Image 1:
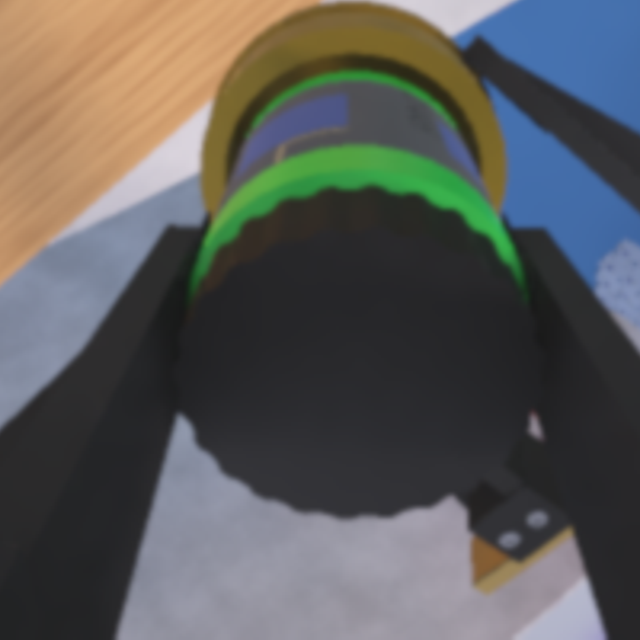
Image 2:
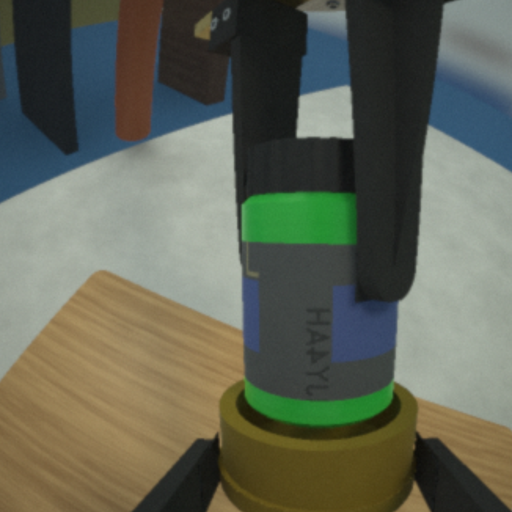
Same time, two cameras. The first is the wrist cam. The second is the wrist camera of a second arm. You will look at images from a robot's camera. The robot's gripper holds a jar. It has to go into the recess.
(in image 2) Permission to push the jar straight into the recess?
Yes. It's lined up and straight, so push it straight in.
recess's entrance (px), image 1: [353, 178]
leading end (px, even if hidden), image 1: [353, 179]
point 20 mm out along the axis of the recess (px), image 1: [354, 221]
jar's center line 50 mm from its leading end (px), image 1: [357, 318]
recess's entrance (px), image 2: [318, 399]
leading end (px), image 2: [318, 397]
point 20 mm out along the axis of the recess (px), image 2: [319, 330]
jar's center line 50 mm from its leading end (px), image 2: [321, 214]
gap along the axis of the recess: 0.7 mm
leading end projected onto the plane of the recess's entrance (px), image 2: [318, 399]
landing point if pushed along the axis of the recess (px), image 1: [353, 178]
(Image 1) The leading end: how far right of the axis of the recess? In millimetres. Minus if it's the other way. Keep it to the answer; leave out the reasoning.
0.0
